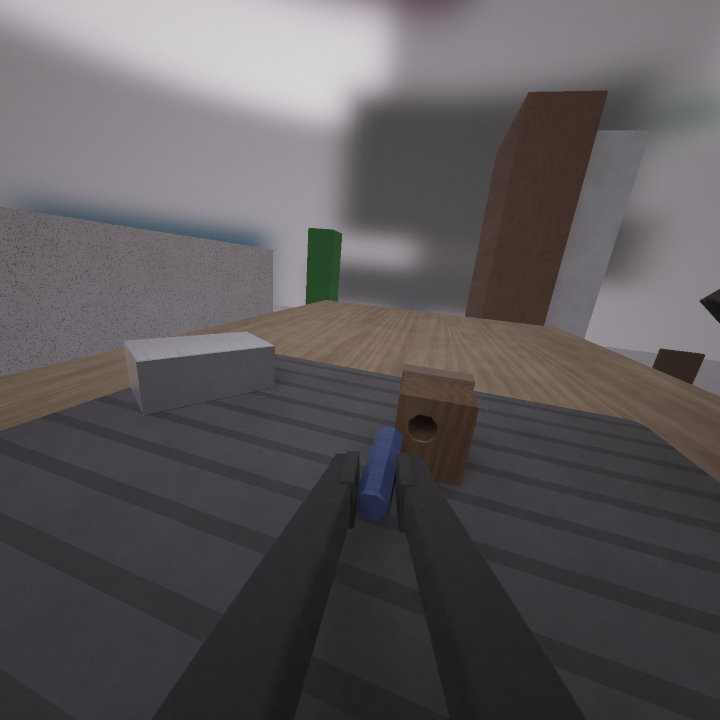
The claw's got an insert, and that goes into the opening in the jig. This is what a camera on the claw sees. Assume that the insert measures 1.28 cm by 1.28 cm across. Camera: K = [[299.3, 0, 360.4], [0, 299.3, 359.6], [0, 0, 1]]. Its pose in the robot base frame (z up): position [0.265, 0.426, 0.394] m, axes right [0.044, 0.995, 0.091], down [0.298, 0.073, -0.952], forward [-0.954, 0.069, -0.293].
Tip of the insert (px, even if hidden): x=390, y=437
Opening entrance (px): x=422, y=428
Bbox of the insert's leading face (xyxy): [378, 427, 401, 447]
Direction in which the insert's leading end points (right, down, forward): [0.24, -0.32, 0.92]
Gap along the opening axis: 8.4 mm
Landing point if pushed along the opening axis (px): x=392, y=429
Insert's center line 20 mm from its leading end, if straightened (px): x=383, y=460
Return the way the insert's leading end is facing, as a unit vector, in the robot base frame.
[-0.96, 0.28, 0.06]
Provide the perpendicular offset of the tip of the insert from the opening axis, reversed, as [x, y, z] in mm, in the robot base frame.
[4.2, 14.5, 3.5]
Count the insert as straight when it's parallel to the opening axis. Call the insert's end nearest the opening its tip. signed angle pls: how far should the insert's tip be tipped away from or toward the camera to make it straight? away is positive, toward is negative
+3°
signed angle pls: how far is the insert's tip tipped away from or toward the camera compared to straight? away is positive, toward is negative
-3°
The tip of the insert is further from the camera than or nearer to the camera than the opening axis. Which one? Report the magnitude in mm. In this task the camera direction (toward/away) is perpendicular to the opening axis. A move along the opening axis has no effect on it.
3.9 mm further
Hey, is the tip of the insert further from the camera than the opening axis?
Yes
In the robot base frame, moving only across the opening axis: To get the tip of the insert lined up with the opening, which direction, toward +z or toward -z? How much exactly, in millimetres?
3.5 mm +z
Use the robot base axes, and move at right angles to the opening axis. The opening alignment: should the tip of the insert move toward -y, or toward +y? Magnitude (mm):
14.5 mm +y
